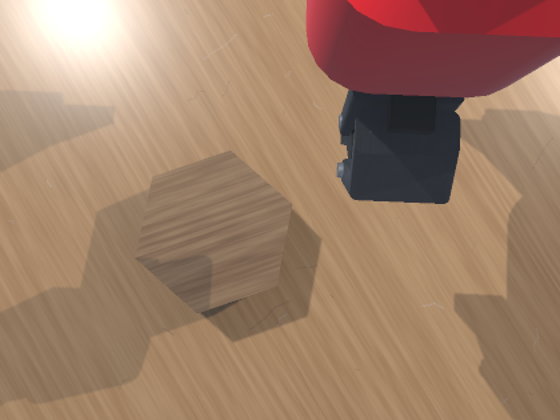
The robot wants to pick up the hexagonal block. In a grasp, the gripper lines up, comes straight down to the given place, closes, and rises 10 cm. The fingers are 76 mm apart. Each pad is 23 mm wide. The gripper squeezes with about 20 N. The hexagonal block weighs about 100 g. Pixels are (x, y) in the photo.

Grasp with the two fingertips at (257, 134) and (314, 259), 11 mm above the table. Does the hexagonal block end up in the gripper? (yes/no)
no
